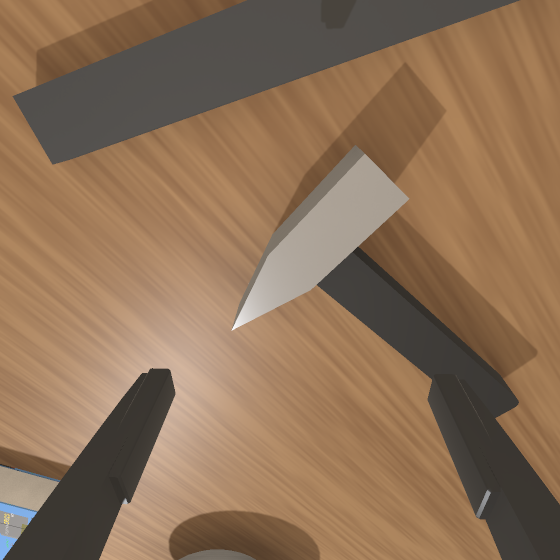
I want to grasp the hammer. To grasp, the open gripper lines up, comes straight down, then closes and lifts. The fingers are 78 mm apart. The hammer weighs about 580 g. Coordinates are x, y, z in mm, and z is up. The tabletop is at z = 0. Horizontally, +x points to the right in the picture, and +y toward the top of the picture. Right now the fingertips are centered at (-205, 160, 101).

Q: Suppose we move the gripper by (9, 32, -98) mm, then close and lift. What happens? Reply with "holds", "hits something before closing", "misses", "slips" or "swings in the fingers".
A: swings in the fingers
